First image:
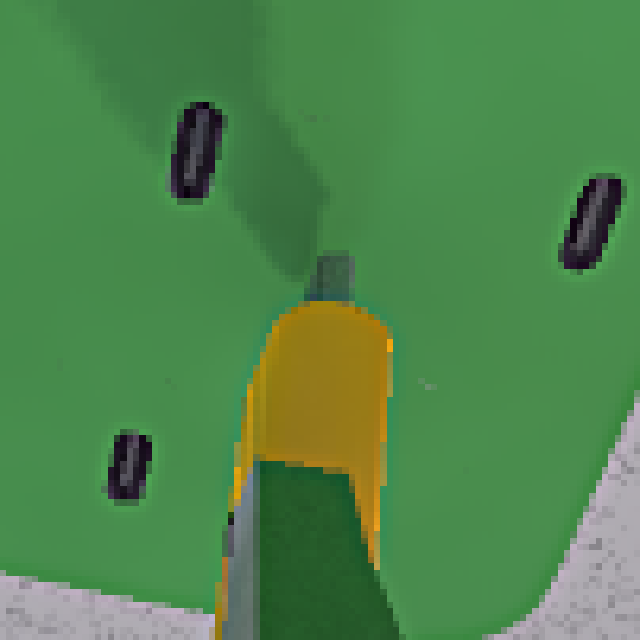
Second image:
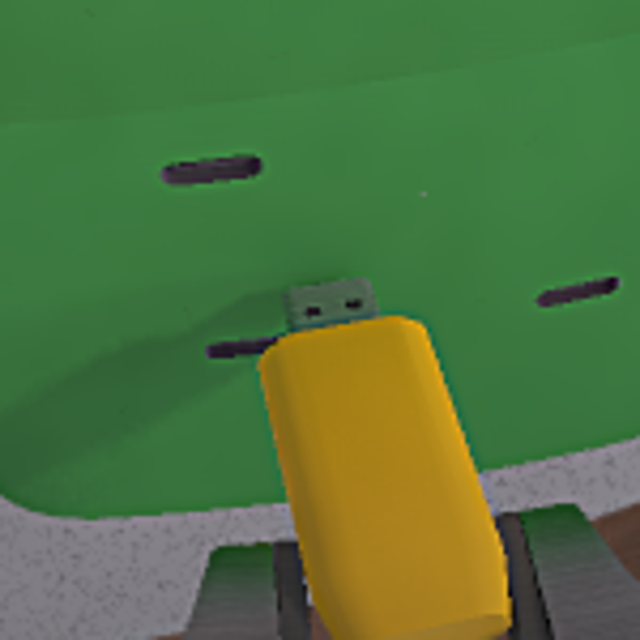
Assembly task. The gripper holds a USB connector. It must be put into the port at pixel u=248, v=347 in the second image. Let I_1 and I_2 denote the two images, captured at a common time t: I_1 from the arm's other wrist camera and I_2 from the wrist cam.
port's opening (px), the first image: x=195, y=153
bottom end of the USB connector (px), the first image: x=325, y=288
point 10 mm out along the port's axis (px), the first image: x=177, y=256
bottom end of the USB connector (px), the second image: x=325, y=289
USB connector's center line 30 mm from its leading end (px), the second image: x=405, y=566
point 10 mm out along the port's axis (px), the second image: x=256, y=429
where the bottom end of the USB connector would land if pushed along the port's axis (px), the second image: x=323, y=274
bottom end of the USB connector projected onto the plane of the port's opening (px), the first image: x=326, y=270
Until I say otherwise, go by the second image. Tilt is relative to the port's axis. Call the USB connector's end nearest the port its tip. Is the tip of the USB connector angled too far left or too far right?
Too far left
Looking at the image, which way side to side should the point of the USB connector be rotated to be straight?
Right
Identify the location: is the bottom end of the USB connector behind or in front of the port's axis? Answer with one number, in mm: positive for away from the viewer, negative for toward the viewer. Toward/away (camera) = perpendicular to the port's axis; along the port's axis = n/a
-10.6
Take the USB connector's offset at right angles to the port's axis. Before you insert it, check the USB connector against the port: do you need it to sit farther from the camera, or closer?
Farther
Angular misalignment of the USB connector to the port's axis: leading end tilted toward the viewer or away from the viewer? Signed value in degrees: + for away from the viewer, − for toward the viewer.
0
